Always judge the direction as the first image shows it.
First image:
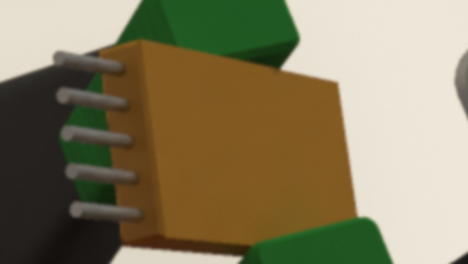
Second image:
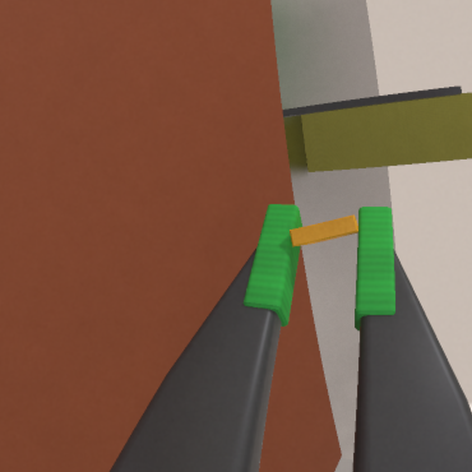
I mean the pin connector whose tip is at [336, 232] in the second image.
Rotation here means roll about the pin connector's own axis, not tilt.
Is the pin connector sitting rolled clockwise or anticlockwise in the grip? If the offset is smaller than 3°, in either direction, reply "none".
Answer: clockwise
